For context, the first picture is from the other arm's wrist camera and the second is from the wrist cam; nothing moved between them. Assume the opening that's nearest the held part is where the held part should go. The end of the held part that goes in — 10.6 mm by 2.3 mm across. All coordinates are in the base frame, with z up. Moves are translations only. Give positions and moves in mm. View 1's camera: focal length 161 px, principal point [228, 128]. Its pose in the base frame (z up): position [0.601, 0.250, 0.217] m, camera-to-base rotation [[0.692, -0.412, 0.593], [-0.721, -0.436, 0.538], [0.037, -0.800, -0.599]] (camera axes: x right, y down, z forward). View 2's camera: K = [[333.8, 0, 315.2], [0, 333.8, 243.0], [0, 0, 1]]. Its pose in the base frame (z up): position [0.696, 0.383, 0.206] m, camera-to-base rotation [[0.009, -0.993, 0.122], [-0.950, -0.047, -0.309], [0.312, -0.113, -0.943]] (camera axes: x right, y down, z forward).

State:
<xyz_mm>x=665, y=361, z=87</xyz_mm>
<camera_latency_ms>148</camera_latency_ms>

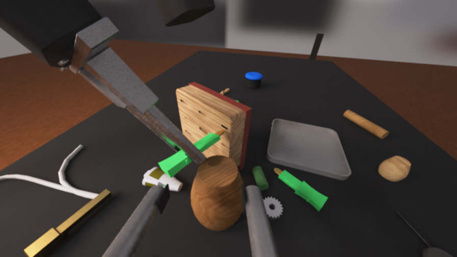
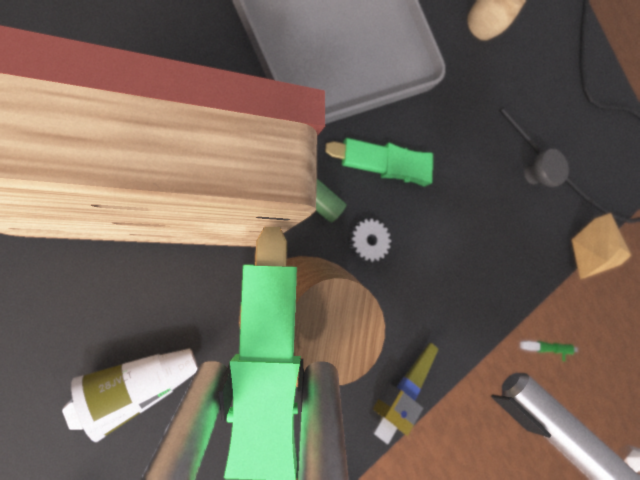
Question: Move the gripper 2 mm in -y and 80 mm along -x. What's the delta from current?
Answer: x=-80, y=-2, z=0
